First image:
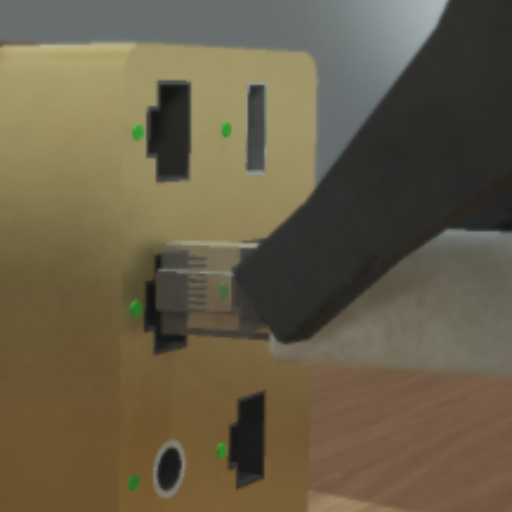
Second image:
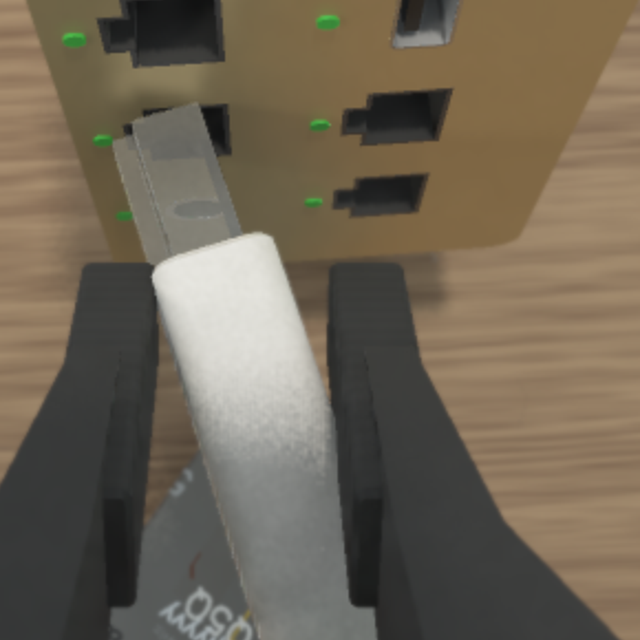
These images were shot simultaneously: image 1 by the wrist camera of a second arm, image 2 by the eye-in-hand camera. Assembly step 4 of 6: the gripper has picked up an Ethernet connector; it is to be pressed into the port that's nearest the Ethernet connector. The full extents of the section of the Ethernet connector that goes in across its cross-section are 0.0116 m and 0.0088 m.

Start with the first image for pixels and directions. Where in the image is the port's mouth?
(171, 301)
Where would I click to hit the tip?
(169, 286)
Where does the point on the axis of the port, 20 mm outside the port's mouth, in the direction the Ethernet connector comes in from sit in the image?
(307, 316)
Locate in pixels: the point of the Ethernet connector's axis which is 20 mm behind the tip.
(320, 294)
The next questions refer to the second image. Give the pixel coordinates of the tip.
(167, 134)
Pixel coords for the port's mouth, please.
(188, 133)
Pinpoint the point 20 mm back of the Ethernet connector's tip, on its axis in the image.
(228, 321)
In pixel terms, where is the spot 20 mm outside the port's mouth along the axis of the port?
(199, 326)
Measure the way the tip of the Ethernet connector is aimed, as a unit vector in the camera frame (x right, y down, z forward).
[-0.31, -0.87, 0.40]
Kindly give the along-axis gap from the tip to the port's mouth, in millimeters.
1
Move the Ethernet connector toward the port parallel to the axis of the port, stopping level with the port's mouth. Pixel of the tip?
(166, 125)
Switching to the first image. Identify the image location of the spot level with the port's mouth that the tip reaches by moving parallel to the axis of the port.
(163, 285)
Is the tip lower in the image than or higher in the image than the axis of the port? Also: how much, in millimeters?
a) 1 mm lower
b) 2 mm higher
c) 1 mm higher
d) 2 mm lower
b
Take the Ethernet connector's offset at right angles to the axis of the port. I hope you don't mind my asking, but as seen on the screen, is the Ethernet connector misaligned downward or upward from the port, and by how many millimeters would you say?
Upward, 2 mm
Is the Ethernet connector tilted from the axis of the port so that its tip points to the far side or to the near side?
near side
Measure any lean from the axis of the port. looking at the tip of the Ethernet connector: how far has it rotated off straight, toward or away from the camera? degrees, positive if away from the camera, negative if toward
-14°
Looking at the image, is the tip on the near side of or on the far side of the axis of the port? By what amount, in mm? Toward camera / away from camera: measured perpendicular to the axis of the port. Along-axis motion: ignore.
2 mm to the near side
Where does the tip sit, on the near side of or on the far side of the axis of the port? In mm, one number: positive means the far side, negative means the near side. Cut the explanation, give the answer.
-2
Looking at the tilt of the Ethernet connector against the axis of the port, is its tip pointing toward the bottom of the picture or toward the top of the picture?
down
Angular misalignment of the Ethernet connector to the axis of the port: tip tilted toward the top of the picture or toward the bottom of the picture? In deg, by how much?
3° down
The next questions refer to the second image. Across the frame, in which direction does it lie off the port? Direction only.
left
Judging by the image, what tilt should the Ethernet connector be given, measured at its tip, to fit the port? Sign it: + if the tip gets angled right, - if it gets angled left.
14°
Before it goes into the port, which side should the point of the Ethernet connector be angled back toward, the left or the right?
It should be angled back toward the right.
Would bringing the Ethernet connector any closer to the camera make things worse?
Yes
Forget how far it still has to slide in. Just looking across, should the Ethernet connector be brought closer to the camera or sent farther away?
farther away
